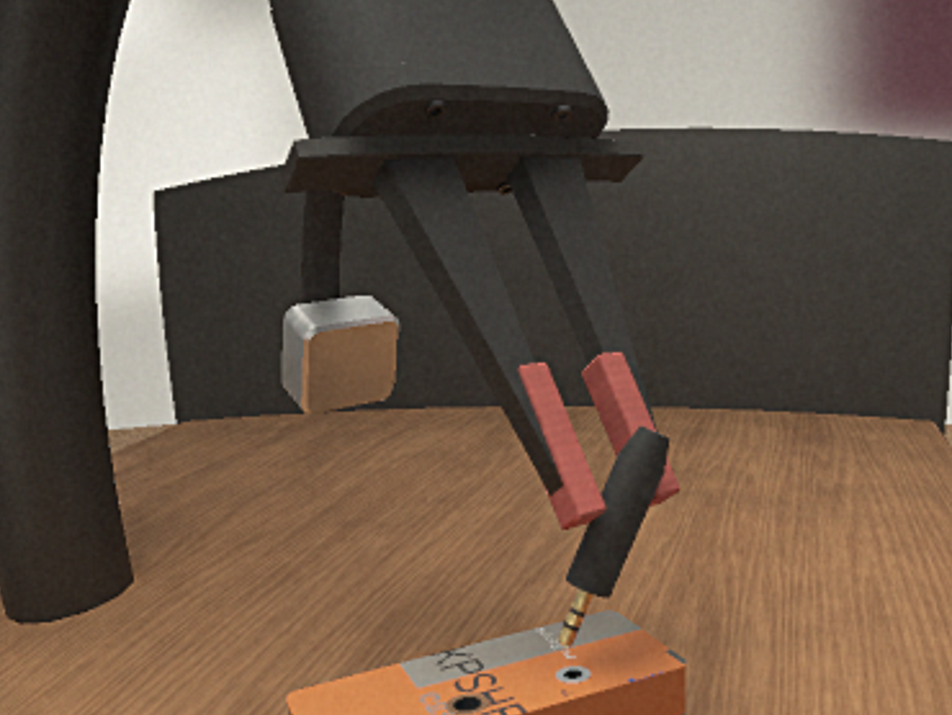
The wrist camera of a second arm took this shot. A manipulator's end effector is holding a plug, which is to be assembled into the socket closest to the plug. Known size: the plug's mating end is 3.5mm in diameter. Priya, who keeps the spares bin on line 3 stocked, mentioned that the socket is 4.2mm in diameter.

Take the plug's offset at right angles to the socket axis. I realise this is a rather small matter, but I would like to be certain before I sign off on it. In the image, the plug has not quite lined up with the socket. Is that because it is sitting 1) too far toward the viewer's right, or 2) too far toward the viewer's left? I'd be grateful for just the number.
2
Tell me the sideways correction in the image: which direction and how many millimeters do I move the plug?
Right, 1.7 mm
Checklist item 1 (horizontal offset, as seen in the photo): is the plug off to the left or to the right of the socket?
Left
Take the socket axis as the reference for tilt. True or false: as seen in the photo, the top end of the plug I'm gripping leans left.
False
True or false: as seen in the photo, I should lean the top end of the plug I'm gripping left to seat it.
True
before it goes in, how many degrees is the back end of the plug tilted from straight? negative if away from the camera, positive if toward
-8°
